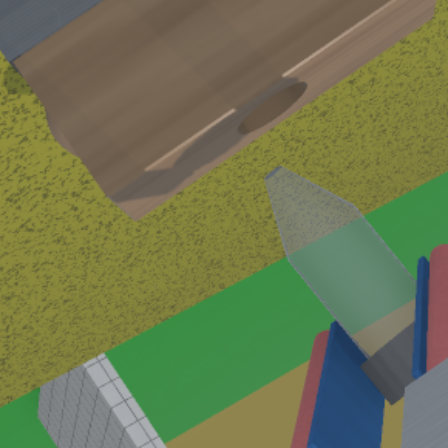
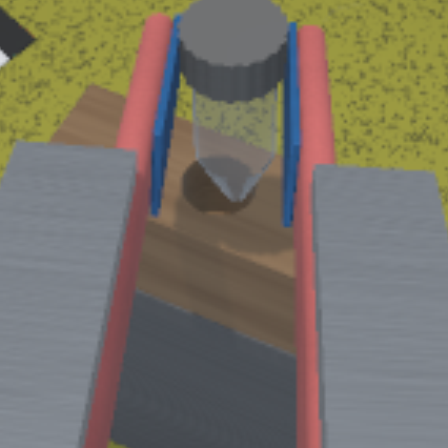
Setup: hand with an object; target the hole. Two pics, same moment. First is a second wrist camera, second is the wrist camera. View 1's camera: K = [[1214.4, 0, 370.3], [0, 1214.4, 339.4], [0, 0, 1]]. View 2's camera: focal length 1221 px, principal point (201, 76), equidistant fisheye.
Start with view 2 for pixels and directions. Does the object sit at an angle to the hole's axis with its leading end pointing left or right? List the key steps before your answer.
Leading end at (236, 193)
30 mm back along its center line: (234, 76)
If it were straight, that would be at (246, 79)
The difference has a component of 12.2 px left
At about 6.26 px/mm, that's 12.2 / 6.26 = 1.9 mm
Its rear end leans asin(1.9 / 30) = 4° that way, so its leading end points right
Answer: right

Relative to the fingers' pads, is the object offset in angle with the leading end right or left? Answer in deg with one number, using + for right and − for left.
4

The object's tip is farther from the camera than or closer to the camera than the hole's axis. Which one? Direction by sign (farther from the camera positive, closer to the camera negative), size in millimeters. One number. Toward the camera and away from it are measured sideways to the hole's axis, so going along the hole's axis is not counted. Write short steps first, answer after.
View 2: leading end at (236, 193), hole at (218, 184)
View 1: leading end at (272, 172), hole at (272, 108)
Let g be the gap along the axis, d the offset away from view 2's camera, and s the offset to the right in view 2
s ≈ 3.3 mm
In view 2 it looks -1.4 mm out along the axis: 0.61 g + 0.79 d - 0.01 s = -1.4
In view 1 it looks 8.3 mm out along the axis: 0.97 g + 0.22 d + 0.06 s = 8.3
Solving: g = 10.6 mm, d = -9.9 mm
Answer: -9.9
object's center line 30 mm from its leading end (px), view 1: (390, 318)
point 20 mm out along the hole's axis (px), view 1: (340, 205)
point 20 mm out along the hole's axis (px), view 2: (223, 115)
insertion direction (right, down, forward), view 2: [-0.03, 0.68, 0.73]
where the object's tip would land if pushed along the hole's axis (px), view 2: (233, 228)
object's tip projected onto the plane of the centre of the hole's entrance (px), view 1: (235, 119)

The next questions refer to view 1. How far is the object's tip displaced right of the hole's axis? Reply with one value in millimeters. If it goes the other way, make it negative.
-6.0

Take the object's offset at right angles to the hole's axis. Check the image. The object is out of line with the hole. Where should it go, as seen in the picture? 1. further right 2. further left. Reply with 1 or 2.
1
